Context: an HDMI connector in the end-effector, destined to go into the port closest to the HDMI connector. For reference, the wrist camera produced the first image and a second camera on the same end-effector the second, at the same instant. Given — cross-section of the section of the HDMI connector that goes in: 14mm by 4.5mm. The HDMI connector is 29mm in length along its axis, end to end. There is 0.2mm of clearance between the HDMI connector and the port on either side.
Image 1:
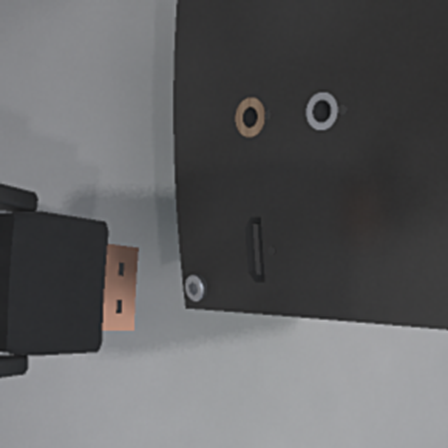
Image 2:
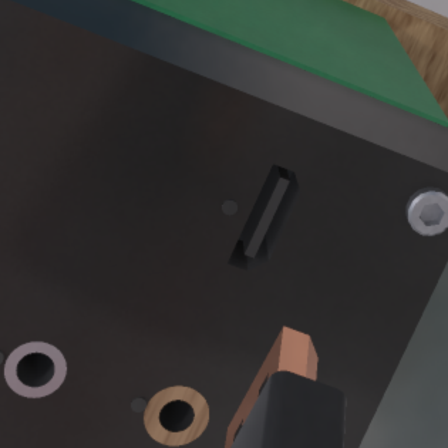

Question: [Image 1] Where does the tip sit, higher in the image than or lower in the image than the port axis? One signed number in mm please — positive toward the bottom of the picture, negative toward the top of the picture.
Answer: -0.4
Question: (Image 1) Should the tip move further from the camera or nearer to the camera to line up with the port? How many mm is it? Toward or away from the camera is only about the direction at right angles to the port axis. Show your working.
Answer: Image 1: tip at [128, 288], port at [254, 250]
Image 2: tip at [276, 383], port at [267, 220]
Let g be the gap along the axis, d the offset away from image 1's camera, and s the offset downward in image 1
s ≈ -0.4 mm
In image 1 it looks 24.2 mm out along the axis: 0.65 g + 0.76 d = 24.2
In image 2 it looks -1.6 mm across the axis (right is positive): 0.94 d + 0.33 s = -1.6
Solving: g = 39.1 mm, d = -1.6 mm
So: 1.6 mm further
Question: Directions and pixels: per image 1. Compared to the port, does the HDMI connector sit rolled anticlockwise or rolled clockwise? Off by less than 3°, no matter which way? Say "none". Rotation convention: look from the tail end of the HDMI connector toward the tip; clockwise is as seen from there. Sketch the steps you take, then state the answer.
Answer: Across its tip, its midline runs from [126, 329] to [131, 247]
Matched to the port, that would run from [126, 329] to [132, 247]
So it's rolled about 1° anticlockwise
So: none
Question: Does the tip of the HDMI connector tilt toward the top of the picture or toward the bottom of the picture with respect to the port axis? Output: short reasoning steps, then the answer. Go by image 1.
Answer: Tip at [128, 288]
20 mm back along its center line: [42, 284]
If it were straight, that would be at [41, 320]
The difference has a component of 33.5 px toward the top of the picture
At about 6.56 px/mm, that's 33.5 / 6.56 = 5.1 mm
Its tail end leans asin(5.1 / 20) = 15° that way, so its tip points toward the bottom of the picture
So: down
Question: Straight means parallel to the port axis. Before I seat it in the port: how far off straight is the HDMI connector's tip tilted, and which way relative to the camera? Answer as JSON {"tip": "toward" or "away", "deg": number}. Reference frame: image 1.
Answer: {"tip": "away", "deg": 7}
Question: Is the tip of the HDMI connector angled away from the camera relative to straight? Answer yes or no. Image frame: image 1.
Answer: yes
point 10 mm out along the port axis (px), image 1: [225, 258]
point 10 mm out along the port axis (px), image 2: [272, 254]
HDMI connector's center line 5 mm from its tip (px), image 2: [271, 422]
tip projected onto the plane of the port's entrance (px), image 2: [254, 221]
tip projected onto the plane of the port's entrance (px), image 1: [259, 246]
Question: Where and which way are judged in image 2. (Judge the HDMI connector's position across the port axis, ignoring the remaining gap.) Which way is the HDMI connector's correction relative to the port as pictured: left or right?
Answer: Right
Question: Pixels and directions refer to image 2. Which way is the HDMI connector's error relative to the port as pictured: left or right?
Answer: Left
